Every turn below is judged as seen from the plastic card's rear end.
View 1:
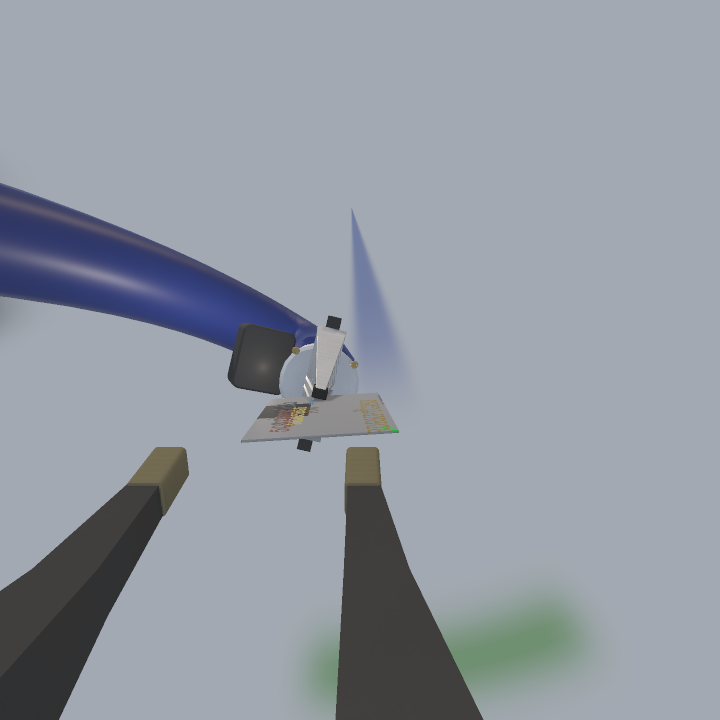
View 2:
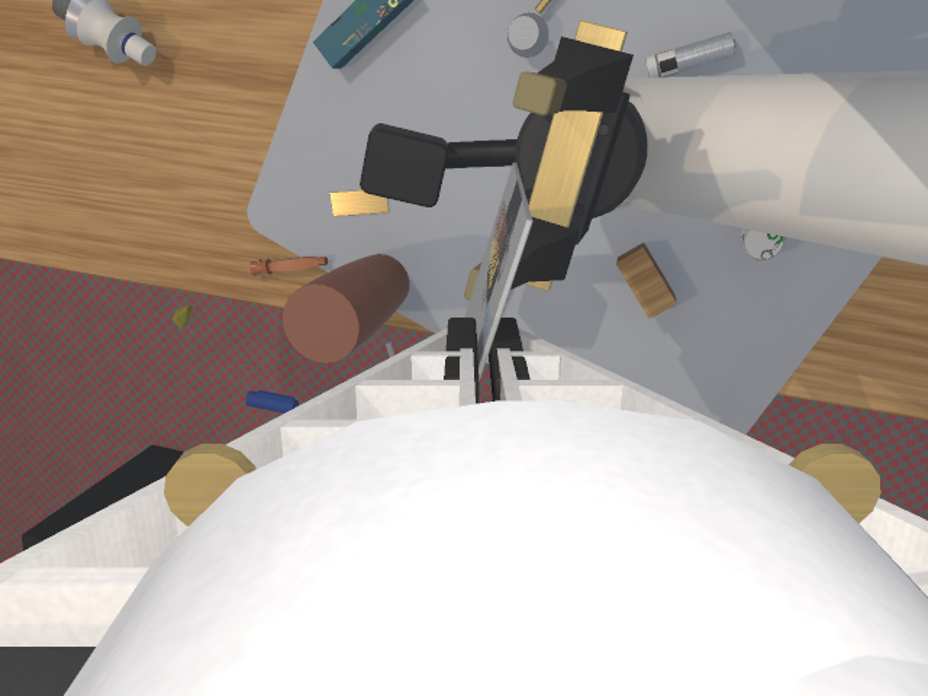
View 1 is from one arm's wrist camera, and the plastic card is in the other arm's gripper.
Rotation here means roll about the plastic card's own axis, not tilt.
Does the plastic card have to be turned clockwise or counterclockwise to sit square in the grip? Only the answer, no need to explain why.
Counterclockwise
